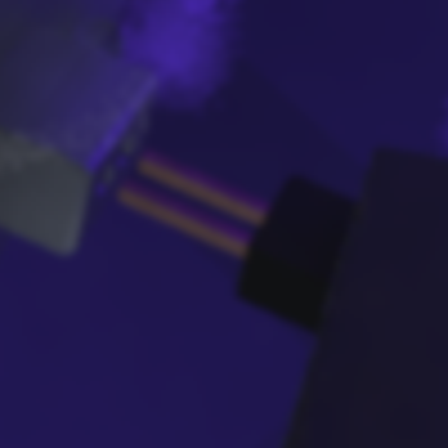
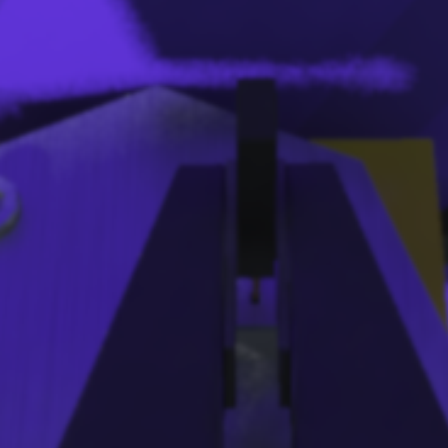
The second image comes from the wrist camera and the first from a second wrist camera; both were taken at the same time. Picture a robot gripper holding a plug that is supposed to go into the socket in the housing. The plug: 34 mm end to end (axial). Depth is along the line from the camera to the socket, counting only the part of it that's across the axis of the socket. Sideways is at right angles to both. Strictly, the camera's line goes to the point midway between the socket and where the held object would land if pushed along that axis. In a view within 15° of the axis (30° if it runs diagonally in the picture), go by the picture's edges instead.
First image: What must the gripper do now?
It's lined up and straight, so slide it straight in.
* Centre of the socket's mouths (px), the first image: (115, 165)
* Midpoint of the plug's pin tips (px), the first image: (132, 174)
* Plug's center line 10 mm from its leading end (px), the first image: (306, 253)
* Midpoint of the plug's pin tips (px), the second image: (255, 282)
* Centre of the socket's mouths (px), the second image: (256, 285)
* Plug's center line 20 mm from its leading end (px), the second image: (256, 187)
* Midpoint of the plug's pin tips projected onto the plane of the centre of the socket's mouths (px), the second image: (255, 286)
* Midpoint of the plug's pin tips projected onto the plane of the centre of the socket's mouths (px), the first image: (115, 166)
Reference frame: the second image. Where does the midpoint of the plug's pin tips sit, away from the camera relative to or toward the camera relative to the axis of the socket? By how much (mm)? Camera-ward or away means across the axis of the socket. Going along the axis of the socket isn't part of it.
Toward, 0.1 mm
